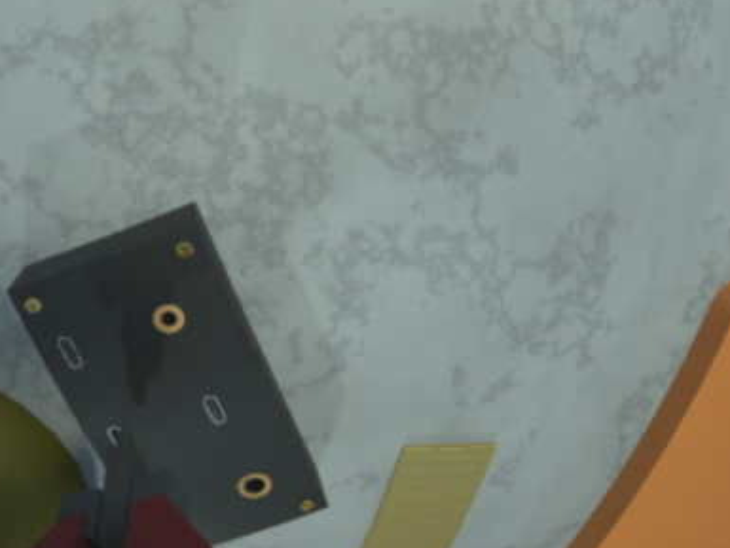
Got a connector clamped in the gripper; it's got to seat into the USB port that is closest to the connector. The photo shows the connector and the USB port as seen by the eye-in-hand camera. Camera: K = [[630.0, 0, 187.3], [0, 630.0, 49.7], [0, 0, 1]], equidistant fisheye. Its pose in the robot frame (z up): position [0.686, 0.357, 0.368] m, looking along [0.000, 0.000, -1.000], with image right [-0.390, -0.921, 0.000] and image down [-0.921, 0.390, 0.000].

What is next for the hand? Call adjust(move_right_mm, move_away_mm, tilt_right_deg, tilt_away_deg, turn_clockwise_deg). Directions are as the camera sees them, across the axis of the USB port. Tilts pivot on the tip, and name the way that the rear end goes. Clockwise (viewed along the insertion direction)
adjust(-2.4, 5.8, -4, -8, 0)
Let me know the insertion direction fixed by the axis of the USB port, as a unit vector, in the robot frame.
[0.00, 0.00, -1.00]
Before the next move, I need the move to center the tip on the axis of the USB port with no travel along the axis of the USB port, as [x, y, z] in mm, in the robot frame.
[-3.6, 5.1, 0.0]
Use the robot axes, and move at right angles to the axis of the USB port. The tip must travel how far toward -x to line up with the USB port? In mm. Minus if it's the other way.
+3.6
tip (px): (129, 438)
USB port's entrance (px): (119, 440)
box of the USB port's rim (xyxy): [109, 428, 129, 452]
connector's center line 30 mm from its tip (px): (124, 525)
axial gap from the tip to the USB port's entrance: 6.5 mm
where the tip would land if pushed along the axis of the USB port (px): (131, 425)
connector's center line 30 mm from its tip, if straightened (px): (118, 512)
